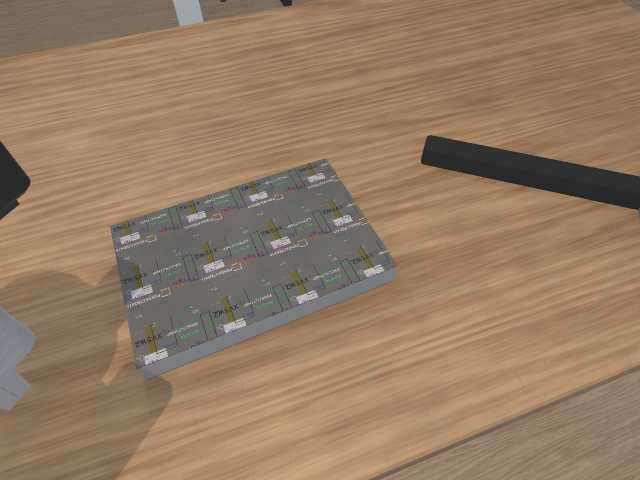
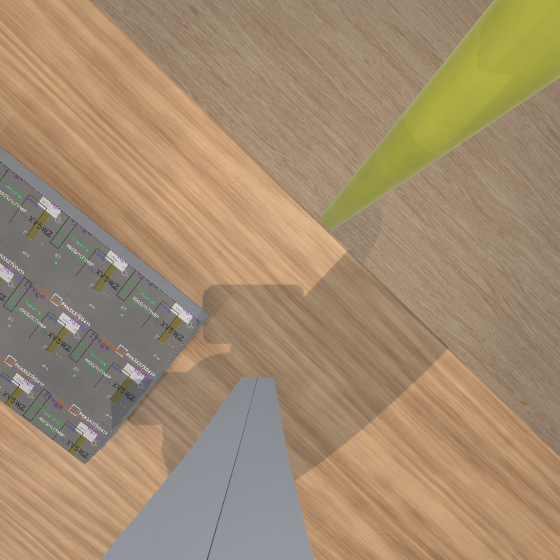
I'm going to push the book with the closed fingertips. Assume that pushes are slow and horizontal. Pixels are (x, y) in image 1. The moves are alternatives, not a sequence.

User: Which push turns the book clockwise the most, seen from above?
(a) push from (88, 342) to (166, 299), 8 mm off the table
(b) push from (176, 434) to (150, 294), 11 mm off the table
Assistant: (b)

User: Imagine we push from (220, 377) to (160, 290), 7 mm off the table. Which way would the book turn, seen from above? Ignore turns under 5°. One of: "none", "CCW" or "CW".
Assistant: CW

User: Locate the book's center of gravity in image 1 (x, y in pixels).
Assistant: (249, 252)
